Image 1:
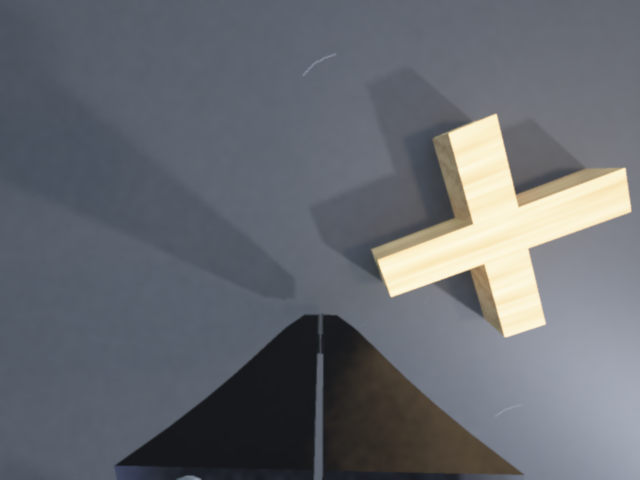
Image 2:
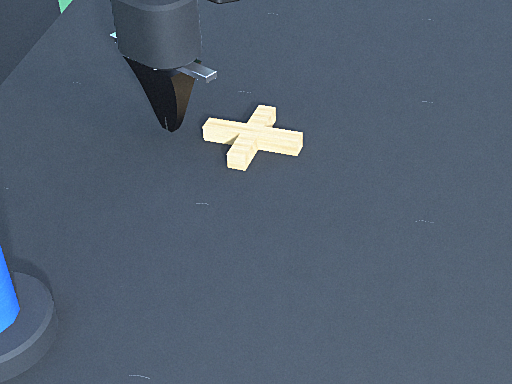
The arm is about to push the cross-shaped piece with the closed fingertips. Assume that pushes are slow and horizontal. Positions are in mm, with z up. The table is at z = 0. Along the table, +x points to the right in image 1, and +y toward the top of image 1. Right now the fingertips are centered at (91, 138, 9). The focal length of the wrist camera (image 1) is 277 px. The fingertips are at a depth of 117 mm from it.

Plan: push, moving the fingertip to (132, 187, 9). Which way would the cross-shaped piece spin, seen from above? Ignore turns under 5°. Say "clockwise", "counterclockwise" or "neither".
clockwise
